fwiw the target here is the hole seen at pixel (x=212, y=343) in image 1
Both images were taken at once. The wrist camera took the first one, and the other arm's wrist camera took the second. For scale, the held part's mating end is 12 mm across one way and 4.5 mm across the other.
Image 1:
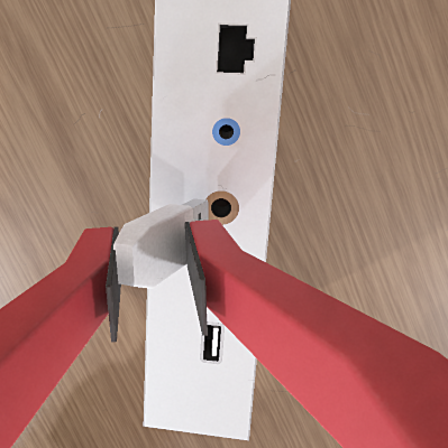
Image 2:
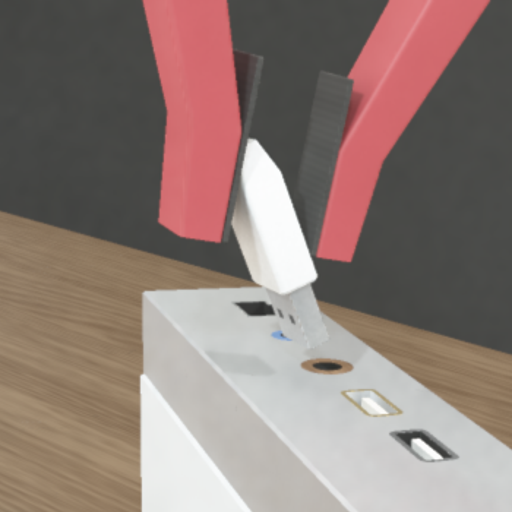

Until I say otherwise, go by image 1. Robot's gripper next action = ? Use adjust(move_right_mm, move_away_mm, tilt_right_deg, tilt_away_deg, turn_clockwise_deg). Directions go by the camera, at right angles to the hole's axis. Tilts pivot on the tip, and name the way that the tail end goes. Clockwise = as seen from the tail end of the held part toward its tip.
adjust(7.0, 41.6, 22, 0, 5)
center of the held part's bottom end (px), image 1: [201, 220]
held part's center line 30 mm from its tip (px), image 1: [144, 252]
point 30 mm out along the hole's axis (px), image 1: [207, 408]
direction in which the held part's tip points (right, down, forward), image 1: [0.51, -0.19, 0.84]
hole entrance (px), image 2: [423, 445]
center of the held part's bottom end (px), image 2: [306, 338]
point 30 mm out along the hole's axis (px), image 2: [437, 263]
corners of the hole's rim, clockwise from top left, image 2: [393, 433], [421, 431], [454, 457], [425, 460]
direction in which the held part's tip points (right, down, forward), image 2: [0.27, 0.85, 0.46]
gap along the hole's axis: 6.5 mm
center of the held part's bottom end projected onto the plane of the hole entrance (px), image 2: [305, 371]
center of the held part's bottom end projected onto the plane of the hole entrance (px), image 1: [202, 213]

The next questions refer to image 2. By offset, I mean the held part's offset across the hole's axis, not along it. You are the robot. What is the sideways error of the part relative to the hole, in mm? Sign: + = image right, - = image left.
-21.3 mm

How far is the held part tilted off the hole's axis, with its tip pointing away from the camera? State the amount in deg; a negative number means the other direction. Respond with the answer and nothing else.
8

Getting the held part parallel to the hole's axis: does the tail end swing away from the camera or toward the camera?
away

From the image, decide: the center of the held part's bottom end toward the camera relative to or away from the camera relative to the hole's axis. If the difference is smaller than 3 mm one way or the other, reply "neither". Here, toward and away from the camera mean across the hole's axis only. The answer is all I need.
away

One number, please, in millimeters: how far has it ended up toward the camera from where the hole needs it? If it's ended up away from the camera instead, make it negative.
-36.4 mm
